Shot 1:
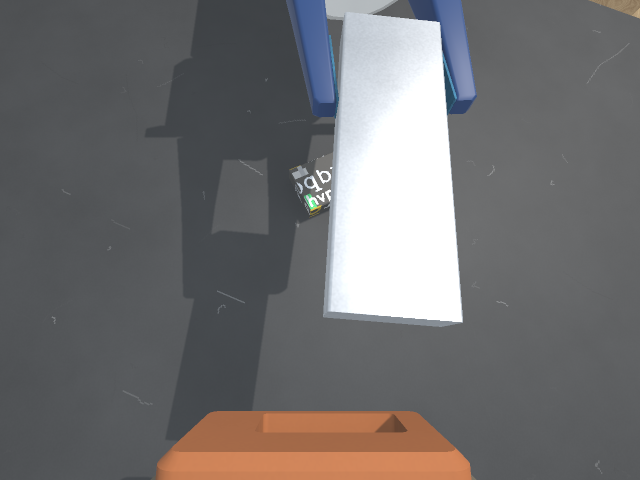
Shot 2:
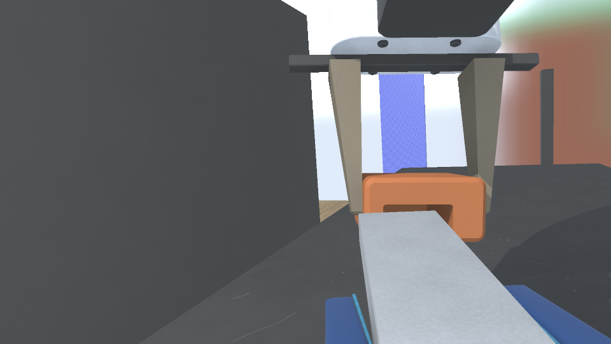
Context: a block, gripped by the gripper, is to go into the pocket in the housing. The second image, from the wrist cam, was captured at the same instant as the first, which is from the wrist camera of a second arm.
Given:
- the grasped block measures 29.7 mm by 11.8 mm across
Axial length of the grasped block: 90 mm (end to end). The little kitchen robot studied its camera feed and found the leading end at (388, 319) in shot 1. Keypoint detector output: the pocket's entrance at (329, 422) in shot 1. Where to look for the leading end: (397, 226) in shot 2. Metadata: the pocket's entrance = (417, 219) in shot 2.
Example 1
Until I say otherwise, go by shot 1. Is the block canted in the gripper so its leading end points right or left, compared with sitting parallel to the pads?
left
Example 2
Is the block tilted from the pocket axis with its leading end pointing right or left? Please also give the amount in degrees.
left, 3 degrees
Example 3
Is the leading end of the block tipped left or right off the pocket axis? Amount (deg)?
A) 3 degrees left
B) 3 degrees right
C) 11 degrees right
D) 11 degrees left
A
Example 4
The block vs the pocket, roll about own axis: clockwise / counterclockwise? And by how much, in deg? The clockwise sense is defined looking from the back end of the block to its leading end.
counterclockwise, 3 degrees
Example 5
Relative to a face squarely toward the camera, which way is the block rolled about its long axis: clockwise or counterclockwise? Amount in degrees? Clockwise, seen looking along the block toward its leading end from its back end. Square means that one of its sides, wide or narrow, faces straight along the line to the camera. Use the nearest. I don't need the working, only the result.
counterclockwise, 16 degrees
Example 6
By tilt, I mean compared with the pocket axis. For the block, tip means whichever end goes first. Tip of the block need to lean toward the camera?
No
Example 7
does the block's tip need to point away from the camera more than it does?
yes
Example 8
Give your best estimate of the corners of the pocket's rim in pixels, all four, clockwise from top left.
(263, 413), (393, 413), (409, 432), (254, 432)
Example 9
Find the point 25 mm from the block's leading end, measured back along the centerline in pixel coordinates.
(388, 220)
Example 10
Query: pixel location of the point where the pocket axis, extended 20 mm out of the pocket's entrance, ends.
(328, 327)
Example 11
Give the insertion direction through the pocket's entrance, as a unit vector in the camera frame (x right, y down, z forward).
[0.00, 0.97, -0.22]
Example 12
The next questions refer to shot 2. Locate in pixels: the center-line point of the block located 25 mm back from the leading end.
(407, 249)
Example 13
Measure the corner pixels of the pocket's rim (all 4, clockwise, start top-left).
(383, 204), (453, 204), (452, 233), (382, 233)
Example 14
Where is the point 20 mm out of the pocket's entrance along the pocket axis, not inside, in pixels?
(431, 227)
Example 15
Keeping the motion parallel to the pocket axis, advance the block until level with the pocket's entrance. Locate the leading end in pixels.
(386, 217)
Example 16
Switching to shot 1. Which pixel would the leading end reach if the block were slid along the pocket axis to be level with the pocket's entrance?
(394, 423)
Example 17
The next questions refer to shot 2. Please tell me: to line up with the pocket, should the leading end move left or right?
right
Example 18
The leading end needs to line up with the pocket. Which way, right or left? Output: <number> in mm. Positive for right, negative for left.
+13.8
